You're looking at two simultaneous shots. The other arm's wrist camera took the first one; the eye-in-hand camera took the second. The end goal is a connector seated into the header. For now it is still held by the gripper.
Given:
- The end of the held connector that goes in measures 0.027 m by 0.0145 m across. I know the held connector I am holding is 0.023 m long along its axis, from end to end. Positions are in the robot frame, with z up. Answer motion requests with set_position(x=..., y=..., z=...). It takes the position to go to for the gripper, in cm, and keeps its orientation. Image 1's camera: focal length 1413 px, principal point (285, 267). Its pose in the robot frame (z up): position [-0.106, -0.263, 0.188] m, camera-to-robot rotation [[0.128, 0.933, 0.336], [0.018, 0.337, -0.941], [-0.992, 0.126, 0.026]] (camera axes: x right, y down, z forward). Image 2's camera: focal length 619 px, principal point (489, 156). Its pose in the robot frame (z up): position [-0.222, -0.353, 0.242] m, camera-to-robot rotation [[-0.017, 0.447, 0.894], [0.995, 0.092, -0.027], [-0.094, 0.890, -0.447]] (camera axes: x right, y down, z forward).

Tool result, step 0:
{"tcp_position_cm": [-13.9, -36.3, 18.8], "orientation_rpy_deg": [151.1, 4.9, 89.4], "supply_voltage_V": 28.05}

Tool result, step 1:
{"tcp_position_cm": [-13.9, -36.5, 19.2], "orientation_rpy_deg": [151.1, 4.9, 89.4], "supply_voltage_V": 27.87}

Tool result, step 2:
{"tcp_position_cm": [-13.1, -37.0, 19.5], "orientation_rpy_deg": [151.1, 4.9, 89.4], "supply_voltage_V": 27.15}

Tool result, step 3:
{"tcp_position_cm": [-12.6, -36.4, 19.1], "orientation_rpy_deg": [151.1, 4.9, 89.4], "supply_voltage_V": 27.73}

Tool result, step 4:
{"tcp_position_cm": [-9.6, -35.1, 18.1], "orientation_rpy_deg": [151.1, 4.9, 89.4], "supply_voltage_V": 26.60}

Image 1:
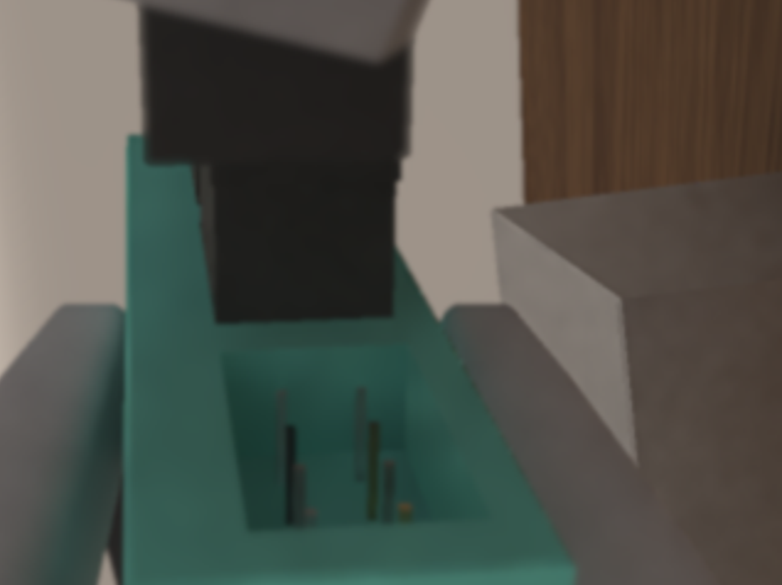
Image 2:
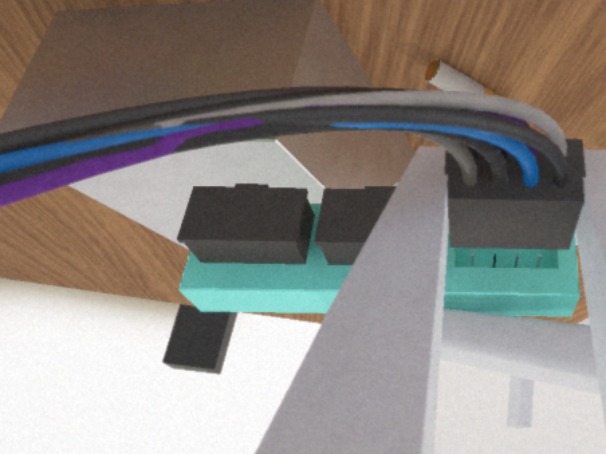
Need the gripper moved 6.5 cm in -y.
set_position(x=-9.6, y=-41.6, z=18.1)

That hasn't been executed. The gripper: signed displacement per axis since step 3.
[3.0, 1.3, -1.0]

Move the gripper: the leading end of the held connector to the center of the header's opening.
set_position(x=-7.3, y=-35.1, z=17.8)
